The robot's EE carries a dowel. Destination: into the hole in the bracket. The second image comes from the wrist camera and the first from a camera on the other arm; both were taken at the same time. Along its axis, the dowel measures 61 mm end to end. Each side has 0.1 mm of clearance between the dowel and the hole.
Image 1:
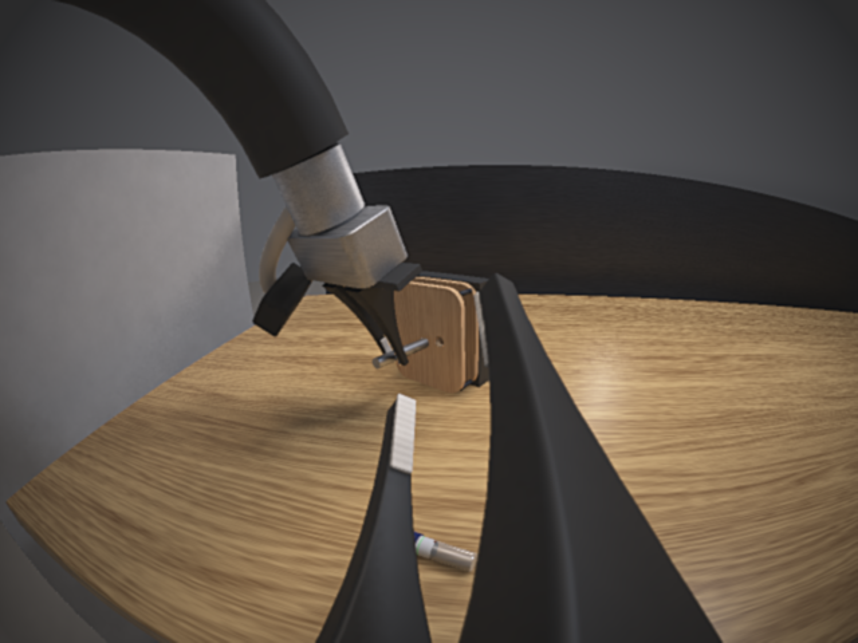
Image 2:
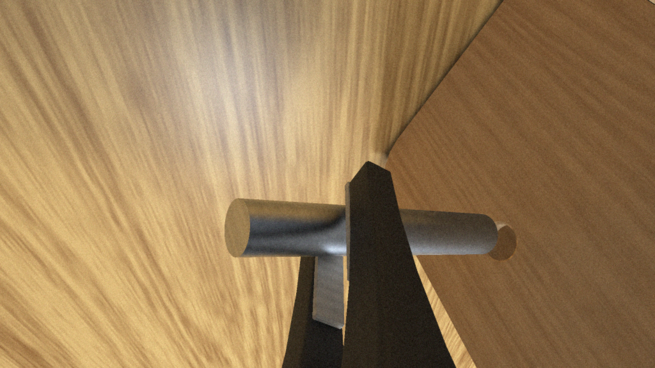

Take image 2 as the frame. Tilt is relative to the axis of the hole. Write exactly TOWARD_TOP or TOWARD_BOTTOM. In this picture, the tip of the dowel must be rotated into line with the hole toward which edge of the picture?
TOWARD_BOTTOM
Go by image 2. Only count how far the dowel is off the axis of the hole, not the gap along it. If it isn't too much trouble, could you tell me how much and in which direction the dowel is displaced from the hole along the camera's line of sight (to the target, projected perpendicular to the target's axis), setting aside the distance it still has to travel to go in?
5.2 mm toward the camera
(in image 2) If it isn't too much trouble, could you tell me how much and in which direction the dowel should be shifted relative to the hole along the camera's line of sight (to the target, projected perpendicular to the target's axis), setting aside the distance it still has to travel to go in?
5.2 mm away from the camera
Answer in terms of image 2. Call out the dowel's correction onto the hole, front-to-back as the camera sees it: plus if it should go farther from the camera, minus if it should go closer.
+5.2 mm
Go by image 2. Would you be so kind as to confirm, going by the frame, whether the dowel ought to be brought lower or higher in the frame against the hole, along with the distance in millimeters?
Lower, 1.5 mm
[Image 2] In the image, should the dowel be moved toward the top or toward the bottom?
Bottom
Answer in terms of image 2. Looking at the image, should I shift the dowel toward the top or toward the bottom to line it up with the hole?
Shift it toward the bottom of the image.
